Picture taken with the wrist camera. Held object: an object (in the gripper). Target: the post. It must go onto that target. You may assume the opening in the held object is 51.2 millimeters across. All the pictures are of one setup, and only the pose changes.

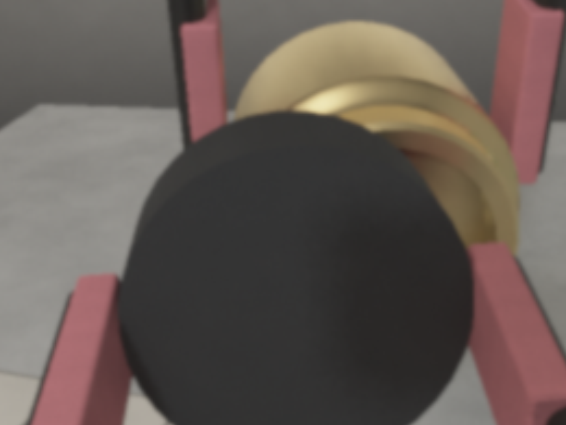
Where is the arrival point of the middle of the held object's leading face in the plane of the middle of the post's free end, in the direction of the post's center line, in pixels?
(289,255)

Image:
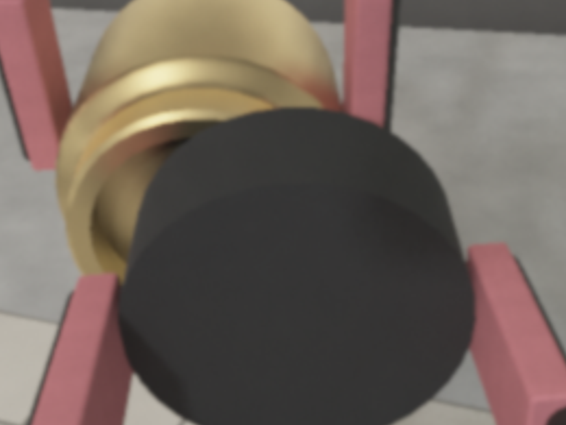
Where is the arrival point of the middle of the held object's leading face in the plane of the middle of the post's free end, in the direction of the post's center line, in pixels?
(293,229)

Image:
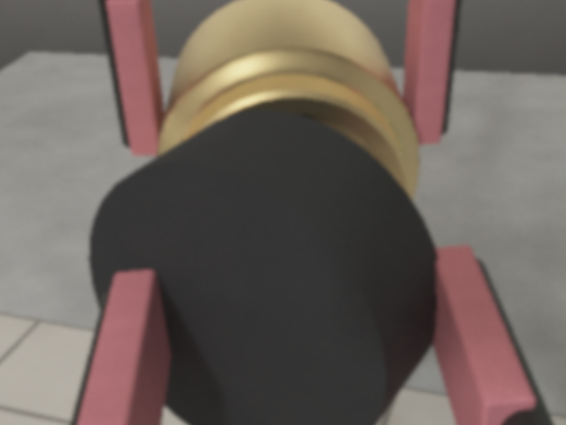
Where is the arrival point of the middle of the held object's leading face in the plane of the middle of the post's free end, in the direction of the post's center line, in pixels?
(290,188)

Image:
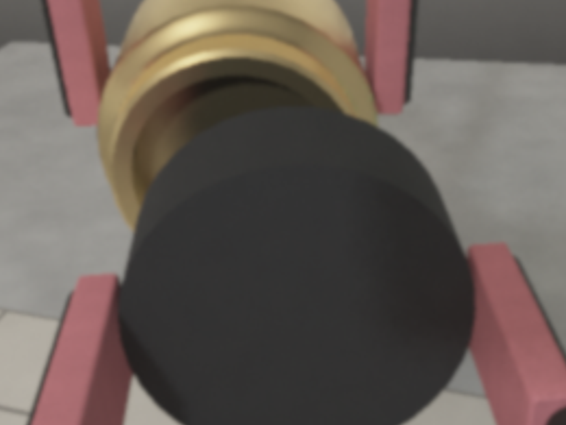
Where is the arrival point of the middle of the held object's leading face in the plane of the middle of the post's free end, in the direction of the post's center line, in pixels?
(289,202)

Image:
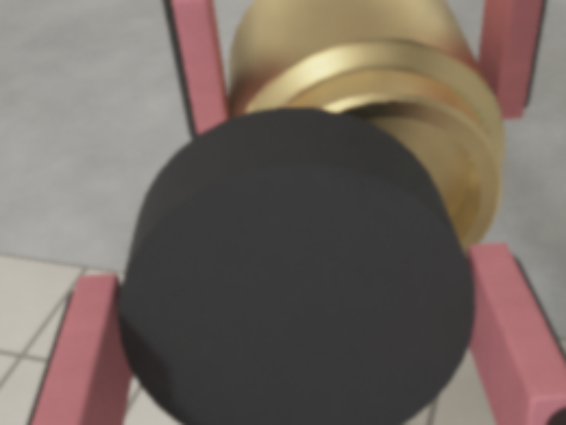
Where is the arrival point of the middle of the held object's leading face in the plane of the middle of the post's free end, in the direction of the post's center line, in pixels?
(287,196)

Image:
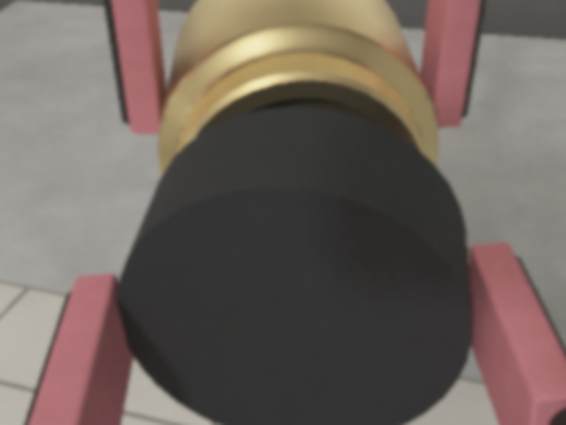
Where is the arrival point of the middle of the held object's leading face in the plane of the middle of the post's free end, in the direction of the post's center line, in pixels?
(301,195)

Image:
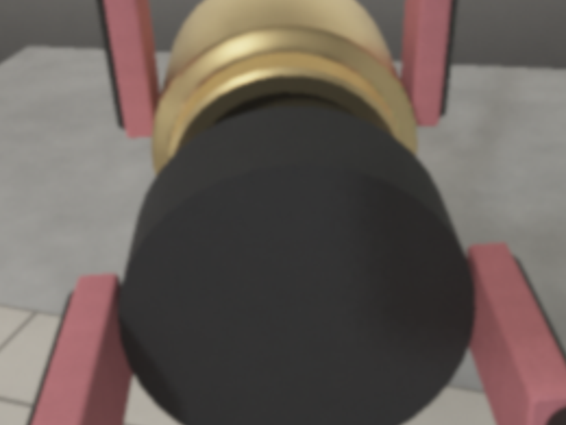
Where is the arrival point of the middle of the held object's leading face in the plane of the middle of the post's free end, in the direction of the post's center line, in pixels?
(288,186)
